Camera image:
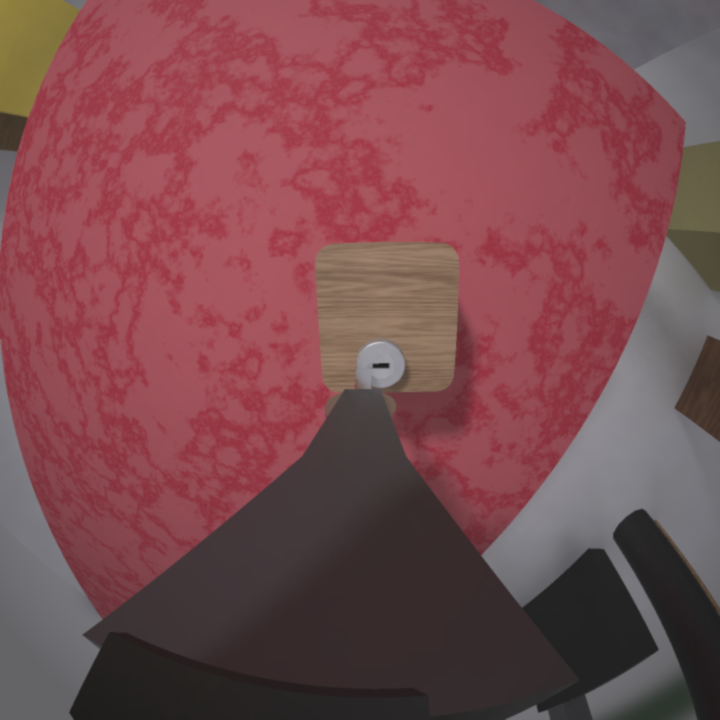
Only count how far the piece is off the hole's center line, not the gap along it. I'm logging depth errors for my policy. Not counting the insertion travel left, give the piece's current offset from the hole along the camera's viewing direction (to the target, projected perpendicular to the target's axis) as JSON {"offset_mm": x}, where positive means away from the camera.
{"offset_mm": 2.1}

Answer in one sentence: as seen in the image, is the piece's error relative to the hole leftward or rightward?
Its error is leftward.
